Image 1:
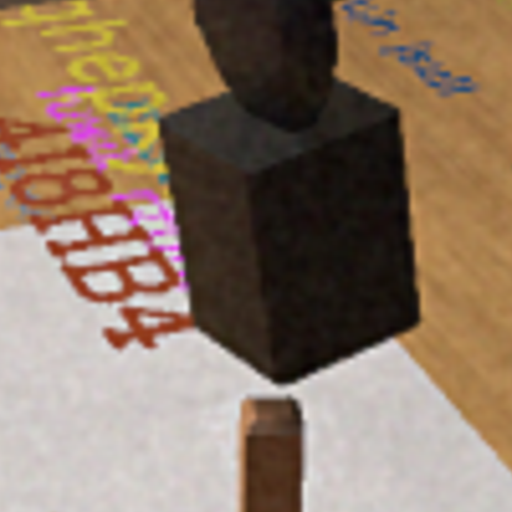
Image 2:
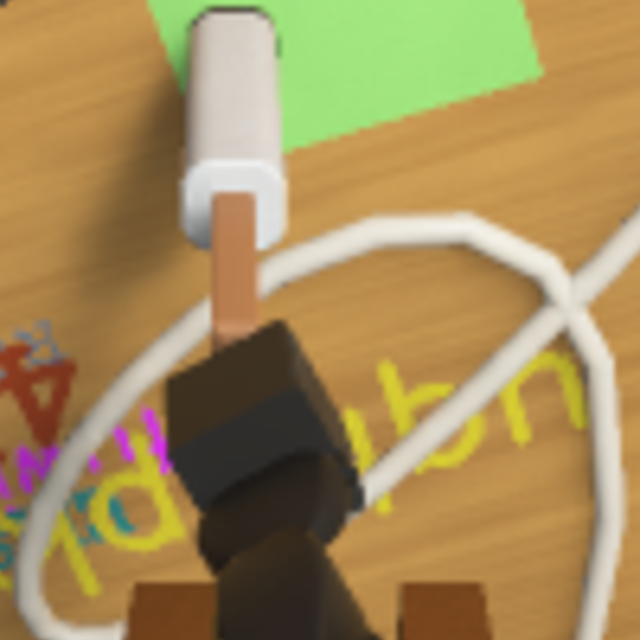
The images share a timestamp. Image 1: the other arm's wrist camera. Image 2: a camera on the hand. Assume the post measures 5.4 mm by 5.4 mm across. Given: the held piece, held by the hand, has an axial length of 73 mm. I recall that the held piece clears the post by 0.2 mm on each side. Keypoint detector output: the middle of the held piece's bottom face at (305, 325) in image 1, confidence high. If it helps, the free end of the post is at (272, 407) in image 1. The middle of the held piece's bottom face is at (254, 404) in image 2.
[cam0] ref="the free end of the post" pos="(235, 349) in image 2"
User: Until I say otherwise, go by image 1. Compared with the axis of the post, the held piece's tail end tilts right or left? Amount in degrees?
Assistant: 9° left
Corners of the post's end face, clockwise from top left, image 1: (246, 394), (294, 393), (299, 420), (250, 422)
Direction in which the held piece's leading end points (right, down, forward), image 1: [0.14, 0.83, 0.55]

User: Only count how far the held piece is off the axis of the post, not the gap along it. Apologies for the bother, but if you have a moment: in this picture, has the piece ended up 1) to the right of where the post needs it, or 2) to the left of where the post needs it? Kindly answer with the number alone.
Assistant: 1

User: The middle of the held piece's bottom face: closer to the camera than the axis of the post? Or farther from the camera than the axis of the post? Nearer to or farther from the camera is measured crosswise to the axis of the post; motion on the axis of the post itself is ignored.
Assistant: Farther

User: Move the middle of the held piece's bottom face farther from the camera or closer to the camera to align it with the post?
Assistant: Closer
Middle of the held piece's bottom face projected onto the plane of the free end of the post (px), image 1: (302, 394)
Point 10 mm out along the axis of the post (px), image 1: (276, 311)
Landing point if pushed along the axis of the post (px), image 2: (253, 372)
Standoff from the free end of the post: 7.2 mm

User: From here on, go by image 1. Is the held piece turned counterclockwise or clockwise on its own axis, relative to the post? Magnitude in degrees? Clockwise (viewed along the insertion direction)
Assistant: 27° counterclockwise

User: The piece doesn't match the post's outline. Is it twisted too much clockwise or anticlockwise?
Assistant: anticlockwise
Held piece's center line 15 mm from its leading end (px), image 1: (284, 170)
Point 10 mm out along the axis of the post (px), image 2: (235, 395)
